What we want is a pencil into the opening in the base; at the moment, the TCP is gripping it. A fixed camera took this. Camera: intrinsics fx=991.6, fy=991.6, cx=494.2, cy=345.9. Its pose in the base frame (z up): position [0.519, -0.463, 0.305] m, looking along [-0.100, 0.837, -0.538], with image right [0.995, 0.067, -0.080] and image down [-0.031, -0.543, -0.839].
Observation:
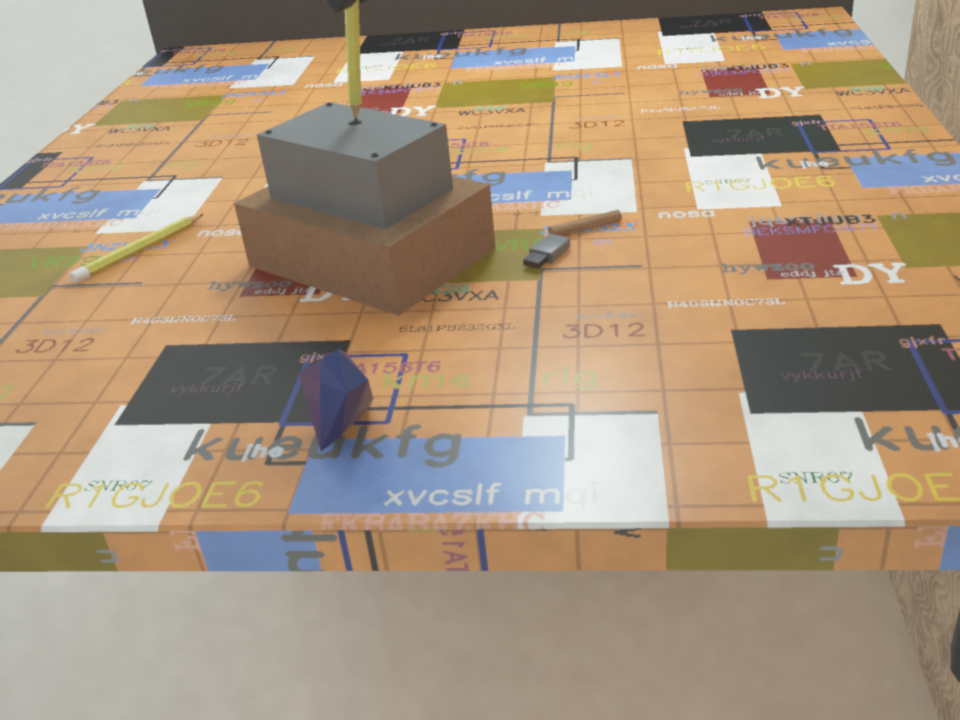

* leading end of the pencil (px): (355, 122)
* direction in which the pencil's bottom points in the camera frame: [-0.06, 0.74, 0.67]
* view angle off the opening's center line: 71°
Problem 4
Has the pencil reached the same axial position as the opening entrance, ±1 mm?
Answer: yes
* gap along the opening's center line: 0.2 mm
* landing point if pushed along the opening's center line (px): (356, 122)
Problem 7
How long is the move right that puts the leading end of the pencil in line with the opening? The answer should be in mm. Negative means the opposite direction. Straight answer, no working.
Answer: -0.7
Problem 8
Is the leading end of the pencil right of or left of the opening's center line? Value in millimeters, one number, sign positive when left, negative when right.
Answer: -0.7
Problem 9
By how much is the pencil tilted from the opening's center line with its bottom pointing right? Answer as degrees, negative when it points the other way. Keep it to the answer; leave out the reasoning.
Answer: -6
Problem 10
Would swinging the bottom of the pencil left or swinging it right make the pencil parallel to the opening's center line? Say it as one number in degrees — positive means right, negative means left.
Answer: +6
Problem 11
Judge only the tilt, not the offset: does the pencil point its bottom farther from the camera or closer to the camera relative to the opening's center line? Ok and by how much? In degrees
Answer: farther, 11°
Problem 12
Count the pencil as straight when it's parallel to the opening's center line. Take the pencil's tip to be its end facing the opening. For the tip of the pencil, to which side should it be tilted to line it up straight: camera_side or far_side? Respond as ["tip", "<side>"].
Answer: ["tip", "camera_side"]
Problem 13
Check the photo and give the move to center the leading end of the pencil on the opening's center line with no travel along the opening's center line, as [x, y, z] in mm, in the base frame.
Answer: [-0.8, 0.6, 0.0]
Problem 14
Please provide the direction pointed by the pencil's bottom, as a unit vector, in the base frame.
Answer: [-0.15, 0.15, -0.98]
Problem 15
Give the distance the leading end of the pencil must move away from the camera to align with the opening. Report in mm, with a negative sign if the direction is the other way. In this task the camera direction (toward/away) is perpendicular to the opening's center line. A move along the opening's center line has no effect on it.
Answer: +0.8
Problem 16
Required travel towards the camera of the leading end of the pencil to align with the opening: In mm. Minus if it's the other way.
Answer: -0.8
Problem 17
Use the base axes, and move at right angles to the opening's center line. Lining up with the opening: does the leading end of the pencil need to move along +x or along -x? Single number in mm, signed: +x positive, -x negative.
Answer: -0.8
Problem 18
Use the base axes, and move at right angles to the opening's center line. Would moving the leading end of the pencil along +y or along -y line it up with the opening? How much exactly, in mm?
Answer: +y, 0.6 mm
